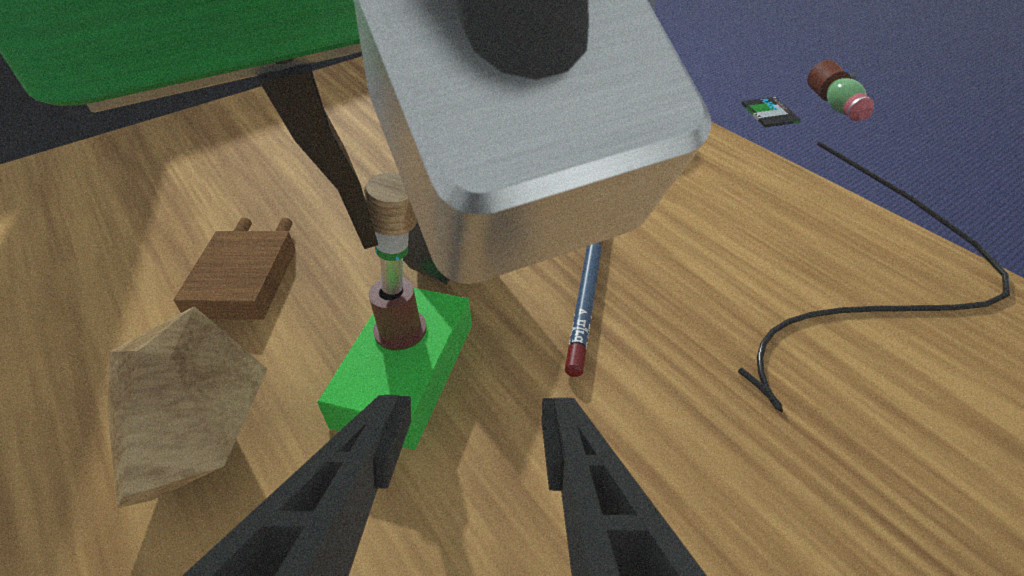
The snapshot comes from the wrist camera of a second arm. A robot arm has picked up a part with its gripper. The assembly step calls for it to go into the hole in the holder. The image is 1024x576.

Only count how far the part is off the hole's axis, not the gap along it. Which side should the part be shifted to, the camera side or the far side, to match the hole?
The far side, 1.1 mm.
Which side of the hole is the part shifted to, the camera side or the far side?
The camera side, 1.1 mm.
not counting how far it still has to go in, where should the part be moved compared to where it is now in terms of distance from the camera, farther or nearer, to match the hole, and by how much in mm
farther, 1.1 mm
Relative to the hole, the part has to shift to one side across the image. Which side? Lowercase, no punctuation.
left
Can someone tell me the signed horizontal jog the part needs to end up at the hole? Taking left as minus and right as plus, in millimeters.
-0.7 mm
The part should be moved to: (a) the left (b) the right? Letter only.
a
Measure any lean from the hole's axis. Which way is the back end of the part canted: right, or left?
It's canted right.
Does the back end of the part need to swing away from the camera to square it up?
Yes
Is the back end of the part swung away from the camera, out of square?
No
